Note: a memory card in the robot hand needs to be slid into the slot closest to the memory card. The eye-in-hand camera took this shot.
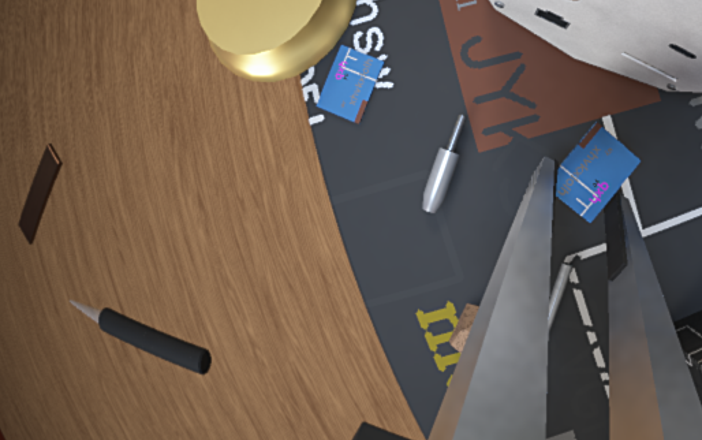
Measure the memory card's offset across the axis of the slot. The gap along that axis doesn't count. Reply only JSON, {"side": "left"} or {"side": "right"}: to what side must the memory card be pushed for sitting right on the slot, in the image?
{"side": "right"}
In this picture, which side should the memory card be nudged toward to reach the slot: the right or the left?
It should be nudged toward the right.
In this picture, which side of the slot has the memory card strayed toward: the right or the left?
It has strayed toward the left.
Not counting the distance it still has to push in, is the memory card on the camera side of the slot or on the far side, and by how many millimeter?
On the far side, 3 mm.
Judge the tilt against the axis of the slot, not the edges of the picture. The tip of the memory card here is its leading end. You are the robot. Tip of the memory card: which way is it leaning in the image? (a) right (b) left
a
